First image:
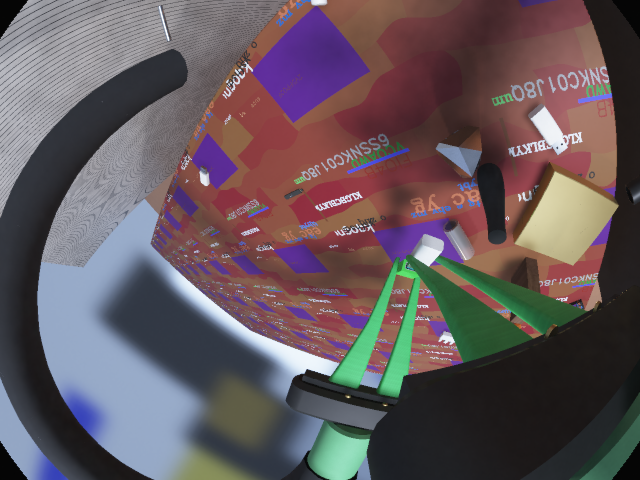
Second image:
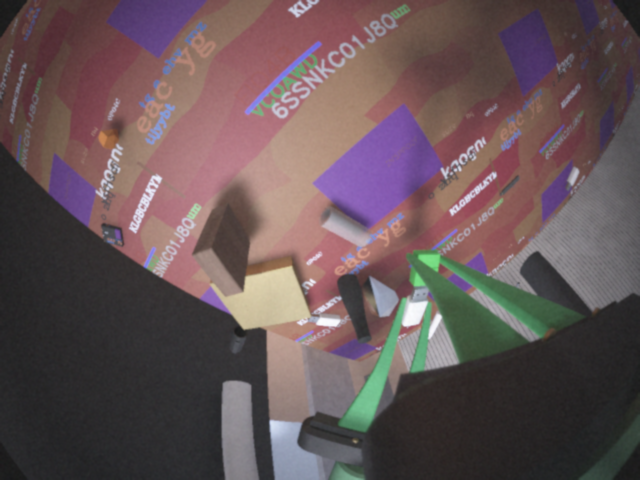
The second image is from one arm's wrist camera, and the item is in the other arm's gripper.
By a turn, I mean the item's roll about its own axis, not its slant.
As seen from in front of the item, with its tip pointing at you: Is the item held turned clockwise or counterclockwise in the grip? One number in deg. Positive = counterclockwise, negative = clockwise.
24.3
